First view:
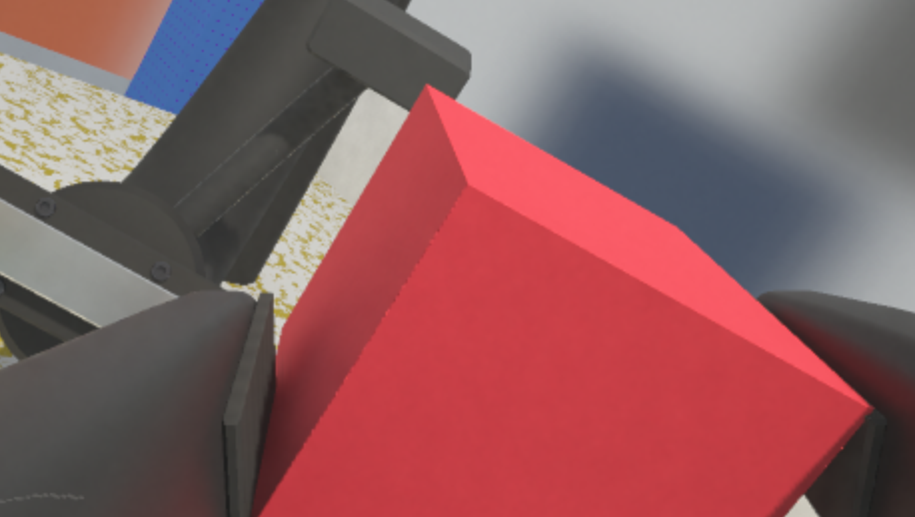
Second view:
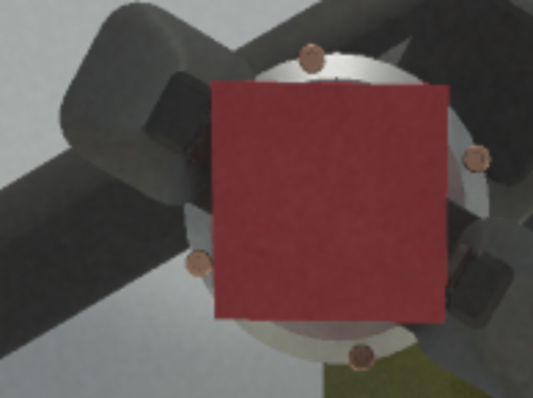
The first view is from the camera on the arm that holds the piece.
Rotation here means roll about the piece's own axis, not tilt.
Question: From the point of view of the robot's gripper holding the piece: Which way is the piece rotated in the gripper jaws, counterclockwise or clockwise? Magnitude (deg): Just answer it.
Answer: clockwise, 30 deg
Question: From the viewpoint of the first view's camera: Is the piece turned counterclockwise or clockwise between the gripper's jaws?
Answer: clockwise
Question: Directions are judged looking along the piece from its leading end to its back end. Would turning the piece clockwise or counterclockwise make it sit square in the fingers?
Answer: clockwise
